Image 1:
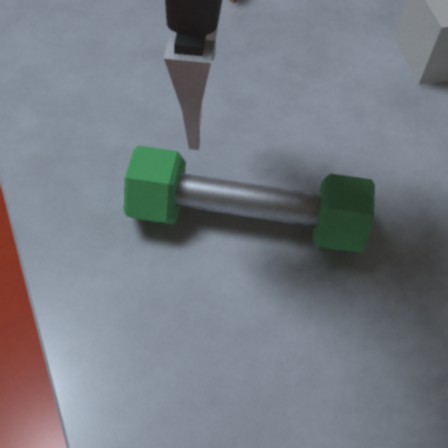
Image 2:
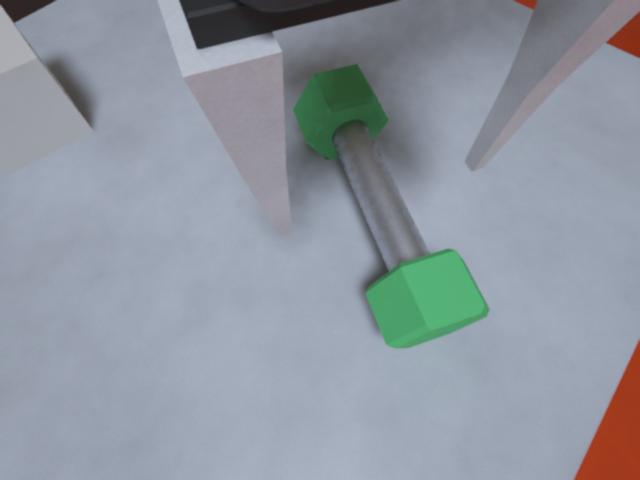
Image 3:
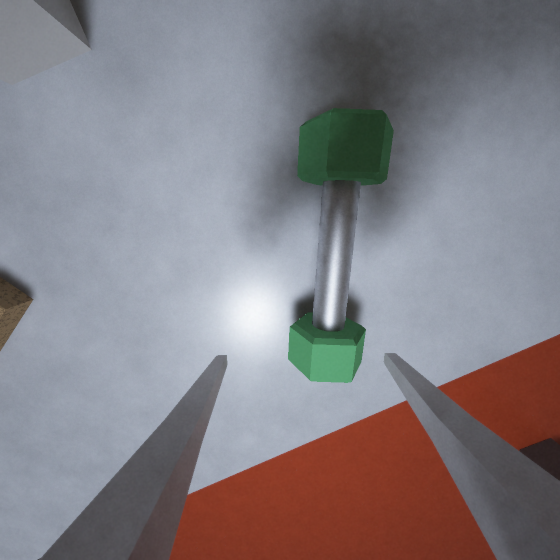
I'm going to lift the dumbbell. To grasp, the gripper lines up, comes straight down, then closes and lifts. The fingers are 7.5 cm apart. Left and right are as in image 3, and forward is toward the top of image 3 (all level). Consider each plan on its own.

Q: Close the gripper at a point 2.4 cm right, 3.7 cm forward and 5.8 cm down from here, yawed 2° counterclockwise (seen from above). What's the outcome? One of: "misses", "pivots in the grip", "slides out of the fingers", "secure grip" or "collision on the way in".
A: slides out of the fingers

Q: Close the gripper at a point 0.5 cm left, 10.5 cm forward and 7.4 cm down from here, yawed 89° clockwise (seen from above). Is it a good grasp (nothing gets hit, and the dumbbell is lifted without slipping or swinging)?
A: No.

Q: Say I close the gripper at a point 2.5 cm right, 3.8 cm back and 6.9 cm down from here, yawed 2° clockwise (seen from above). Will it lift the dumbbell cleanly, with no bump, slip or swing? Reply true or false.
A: false

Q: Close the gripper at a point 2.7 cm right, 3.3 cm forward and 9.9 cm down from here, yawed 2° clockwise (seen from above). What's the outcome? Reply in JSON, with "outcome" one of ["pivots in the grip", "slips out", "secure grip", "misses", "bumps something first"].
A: {"outcome": "bumps something first"}

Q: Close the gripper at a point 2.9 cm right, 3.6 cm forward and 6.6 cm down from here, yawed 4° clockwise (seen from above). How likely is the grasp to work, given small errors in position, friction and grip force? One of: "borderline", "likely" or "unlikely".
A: borderline

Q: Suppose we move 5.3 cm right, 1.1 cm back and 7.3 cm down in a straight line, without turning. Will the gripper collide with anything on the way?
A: Yes.

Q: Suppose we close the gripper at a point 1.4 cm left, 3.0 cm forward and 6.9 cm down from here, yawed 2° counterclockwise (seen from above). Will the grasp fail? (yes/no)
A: yes

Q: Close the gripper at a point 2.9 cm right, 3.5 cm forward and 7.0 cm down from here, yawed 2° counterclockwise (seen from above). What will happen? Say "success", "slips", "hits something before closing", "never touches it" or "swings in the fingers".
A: success

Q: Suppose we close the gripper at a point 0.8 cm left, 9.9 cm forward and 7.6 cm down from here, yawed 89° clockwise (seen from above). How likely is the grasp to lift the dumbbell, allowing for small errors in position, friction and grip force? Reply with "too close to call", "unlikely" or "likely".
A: unlikely

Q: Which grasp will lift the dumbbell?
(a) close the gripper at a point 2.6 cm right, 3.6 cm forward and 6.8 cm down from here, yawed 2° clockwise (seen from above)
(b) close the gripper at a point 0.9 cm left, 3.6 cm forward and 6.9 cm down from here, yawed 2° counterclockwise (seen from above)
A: (a)

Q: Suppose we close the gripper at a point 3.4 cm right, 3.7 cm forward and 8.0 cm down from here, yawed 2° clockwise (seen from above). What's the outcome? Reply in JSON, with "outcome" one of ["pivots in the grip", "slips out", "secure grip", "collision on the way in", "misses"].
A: {"outcome": "secure grip"}
